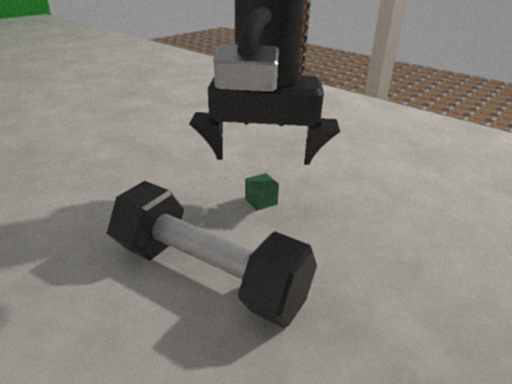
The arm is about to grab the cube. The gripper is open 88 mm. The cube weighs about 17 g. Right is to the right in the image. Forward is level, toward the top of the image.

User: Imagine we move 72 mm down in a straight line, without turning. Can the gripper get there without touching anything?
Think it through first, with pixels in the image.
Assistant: Path of the gripper's tip: [263, 161] to [261, 215]
Height above the table: 43 mm to -29 mm
After 43 mm, a finger hits the table at [222, 194].
Answer: No.
